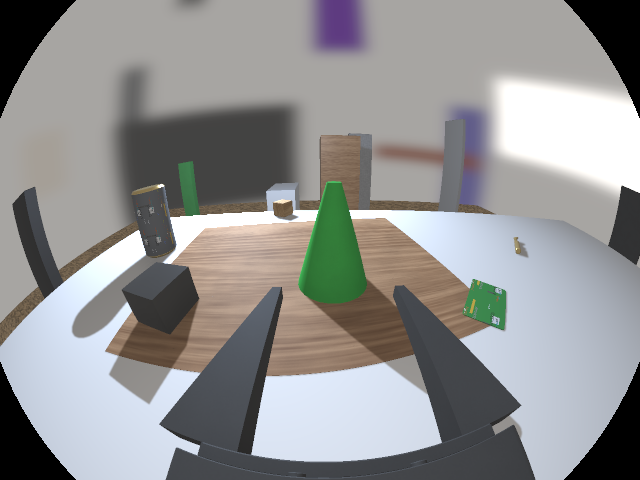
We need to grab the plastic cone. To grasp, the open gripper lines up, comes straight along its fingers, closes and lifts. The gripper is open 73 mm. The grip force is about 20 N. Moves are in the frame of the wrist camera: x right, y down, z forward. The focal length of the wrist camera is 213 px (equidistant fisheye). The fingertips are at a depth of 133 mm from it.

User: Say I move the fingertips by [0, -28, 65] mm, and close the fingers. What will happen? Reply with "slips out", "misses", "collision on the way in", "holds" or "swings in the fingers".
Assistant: misses

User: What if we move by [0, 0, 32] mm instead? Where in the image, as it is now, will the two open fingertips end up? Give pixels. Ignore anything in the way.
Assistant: [289, 282] and [380, 281]

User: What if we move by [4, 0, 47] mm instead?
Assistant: [296, 279] and [380, 278]
